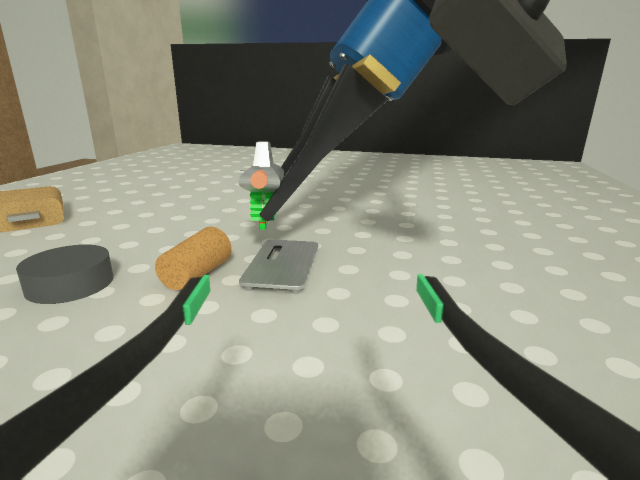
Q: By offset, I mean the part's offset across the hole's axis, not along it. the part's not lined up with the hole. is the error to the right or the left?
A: to the left
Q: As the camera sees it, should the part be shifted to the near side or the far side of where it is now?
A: the near side
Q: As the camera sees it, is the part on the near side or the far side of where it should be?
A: the far side
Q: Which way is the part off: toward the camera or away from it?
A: Away from the camera, 12.3 mm.
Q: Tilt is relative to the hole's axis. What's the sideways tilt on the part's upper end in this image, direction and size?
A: Right, 2°
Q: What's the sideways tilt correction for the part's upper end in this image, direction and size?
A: Left, 2°
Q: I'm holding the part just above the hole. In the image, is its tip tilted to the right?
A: No
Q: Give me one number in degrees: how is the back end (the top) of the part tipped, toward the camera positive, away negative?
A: -6°
